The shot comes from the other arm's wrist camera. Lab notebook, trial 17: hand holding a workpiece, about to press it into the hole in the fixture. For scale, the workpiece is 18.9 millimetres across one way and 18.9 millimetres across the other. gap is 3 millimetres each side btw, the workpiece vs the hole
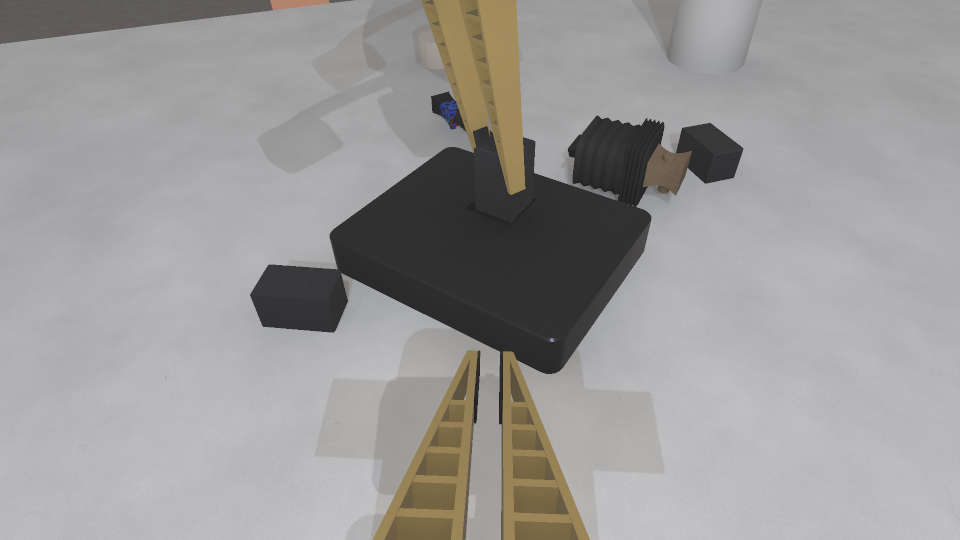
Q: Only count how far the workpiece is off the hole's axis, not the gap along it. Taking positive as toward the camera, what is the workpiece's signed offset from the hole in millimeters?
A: +9 mm
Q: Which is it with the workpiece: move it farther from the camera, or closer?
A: Move it farther from the camera, 9 mm.
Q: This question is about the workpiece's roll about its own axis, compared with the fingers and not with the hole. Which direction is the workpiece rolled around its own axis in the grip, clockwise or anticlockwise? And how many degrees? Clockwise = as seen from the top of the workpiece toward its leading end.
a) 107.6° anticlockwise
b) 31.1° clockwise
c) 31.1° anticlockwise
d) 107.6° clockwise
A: c
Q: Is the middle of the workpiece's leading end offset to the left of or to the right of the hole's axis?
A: right
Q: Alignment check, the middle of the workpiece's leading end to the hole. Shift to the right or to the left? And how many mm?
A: left, 1 mm
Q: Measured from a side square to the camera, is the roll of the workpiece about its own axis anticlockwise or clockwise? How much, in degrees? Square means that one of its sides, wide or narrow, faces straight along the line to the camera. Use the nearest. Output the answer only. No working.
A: clockwise, 31.5°
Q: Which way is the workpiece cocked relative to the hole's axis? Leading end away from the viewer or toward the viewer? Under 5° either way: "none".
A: none
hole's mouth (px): (501, 204)
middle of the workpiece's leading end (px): (504, 206)
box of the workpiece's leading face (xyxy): [478, 192, 529, 222]
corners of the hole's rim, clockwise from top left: (465, 208), (493, 184), (536, 199), (509, 225)
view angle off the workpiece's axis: 54.5°
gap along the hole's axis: 5 mm
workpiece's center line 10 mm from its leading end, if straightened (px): (504, 188)
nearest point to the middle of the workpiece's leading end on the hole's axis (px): (501, 195)
